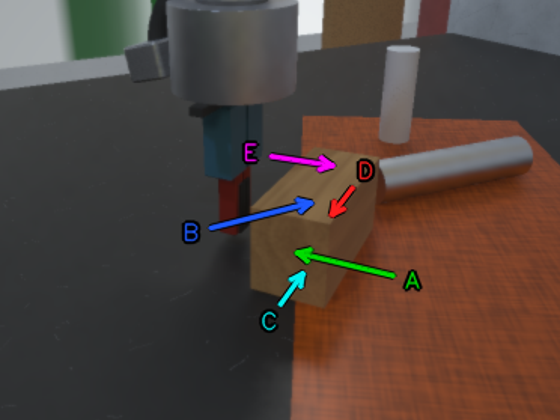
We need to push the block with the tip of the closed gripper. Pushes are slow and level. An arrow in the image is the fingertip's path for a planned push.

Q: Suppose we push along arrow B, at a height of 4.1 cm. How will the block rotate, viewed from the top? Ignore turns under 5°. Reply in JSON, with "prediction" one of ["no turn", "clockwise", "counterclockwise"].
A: {"prediction": "counterclockwise"}
